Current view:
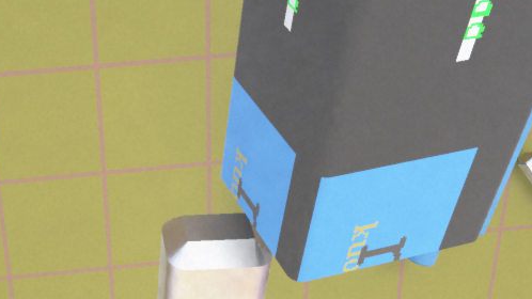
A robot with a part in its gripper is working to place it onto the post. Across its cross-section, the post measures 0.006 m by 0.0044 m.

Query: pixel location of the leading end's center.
x=343, y=208

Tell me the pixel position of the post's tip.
x=218, y=226

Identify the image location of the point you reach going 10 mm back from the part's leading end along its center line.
x=385, y=50

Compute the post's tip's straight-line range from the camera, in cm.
4.7 cm

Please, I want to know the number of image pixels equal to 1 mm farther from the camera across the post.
11.8

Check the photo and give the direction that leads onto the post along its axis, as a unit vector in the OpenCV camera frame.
[0.00, 0.72, 0.69]

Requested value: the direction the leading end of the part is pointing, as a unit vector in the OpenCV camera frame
[-0.01, 0.72, 0.69]

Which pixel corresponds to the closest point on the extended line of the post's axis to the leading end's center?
x=218, y=224

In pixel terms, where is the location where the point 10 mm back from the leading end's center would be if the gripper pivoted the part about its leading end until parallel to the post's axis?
x=384, y=50

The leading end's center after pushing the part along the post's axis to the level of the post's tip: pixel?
x=342, y=210

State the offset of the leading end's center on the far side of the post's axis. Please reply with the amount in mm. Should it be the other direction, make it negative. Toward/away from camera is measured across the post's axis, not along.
3.4

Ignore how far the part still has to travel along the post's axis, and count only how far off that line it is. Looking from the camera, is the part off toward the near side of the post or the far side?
Far side

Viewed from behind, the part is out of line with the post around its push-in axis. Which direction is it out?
Counterclockwise

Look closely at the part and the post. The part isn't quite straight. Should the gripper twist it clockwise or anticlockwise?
clockwise
